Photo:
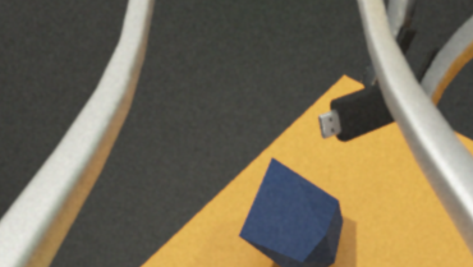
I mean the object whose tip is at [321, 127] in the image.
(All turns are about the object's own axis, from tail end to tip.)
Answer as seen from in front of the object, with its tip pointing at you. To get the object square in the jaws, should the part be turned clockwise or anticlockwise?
Clockwise
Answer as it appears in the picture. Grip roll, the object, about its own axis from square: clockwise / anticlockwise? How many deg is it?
Anticlockwise, 32°
